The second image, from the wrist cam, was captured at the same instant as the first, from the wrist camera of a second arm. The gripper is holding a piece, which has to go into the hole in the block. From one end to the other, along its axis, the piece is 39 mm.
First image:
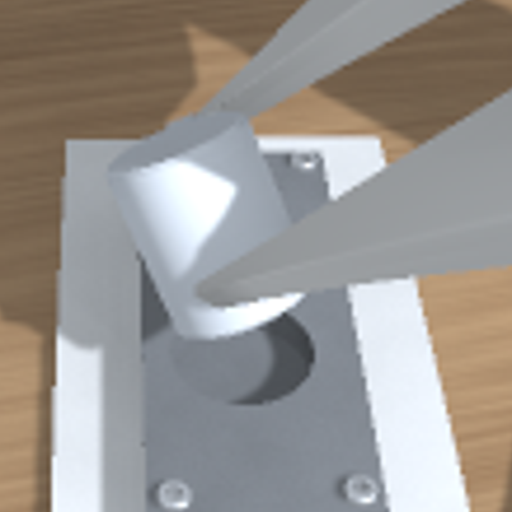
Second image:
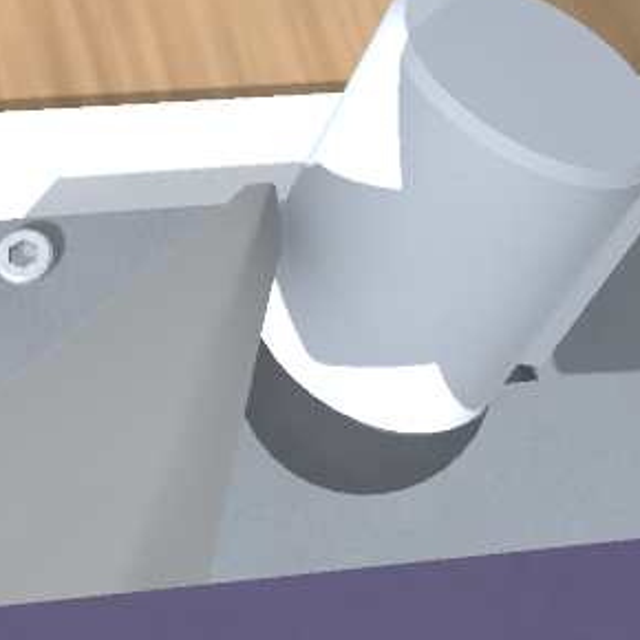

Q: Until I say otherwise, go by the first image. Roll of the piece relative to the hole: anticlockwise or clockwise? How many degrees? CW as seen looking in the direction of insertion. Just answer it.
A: 1.3° clockwise
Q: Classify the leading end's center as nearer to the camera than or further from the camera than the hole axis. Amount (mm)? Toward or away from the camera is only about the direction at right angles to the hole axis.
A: 0.3 mm nearer
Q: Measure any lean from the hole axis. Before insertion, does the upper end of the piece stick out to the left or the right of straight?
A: left
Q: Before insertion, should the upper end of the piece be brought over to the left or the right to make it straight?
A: right
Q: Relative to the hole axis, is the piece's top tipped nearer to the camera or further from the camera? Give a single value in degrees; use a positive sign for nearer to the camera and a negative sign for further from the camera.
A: -21.8
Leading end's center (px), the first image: [245, 304]
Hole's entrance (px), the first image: [242, 350]
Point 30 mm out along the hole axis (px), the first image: [249, 251]
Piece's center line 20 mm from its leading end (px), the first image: [209, 222]
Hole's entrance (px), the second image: [366, 361]
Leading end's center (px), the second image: [373, 325]
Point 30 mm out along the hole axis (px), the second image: [389, 283]
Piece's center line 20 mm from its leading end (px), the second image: [451, 202]
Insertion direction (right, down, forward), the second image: [-0.15, 0.45, 0.88]
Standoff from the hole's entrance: 14.9 mm
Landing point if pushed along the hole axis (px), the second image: [364, 360]
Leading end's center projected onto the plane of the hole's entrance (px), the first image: [242, 352]
